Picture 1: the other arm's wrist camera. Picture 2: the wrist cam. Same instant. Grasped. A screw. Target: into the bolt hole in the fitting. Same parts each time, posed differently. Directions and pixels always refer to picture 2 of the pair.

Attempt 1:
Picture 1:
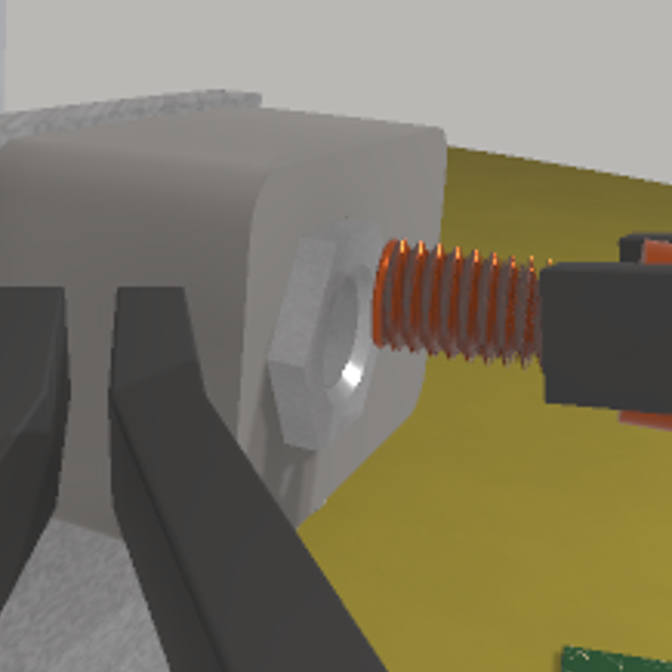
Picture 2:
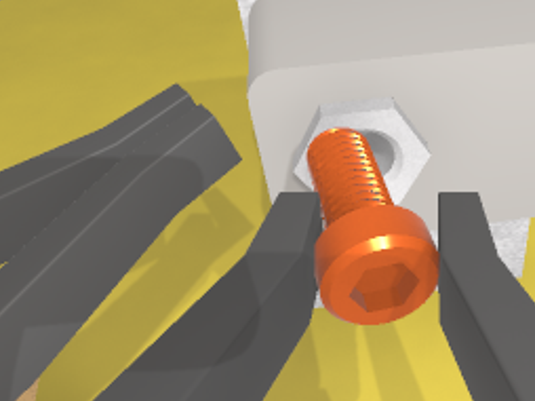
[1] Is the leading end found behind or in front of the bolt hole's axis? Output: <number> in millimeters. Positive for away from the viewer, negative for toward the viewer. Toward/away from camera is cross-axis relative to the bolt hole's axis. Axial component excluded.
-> -9.3
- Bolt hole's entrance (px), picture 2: (363, 163)
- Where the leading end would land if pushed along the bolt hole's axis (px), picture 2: (335, 138)
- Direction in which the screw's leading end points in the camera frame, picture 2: [-0.30, -0.66, 0.69]

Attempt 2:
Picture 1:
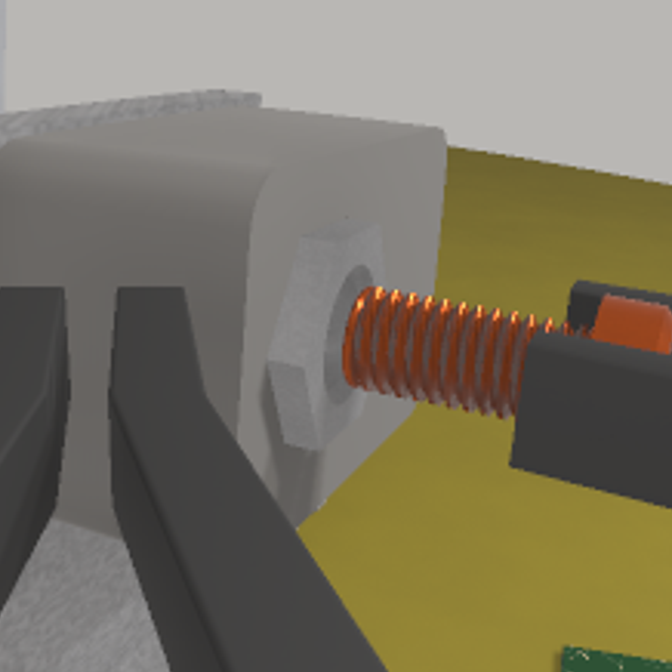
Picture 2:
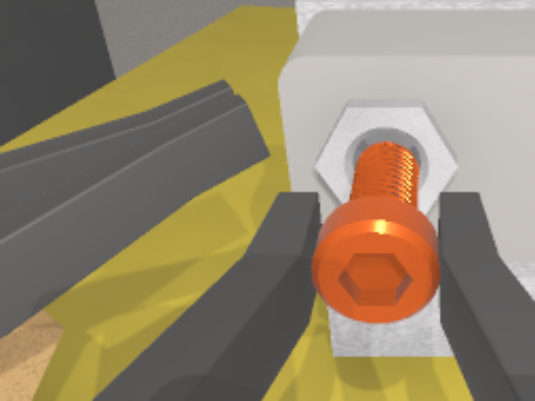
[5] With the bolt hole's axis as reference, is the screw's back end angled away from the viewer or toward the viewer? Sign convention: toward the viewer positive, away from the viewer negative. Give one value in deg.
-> 0
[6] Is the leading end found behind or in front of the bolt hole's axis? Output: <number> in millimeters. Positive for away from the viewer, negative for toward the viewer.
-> 0.0
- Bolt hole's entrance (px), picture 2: (386, 166)
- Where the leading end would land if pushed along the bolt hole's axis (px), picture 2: (387, 166)
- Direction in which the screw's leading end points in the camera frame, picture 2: [0.00, -0.55, 0.84]
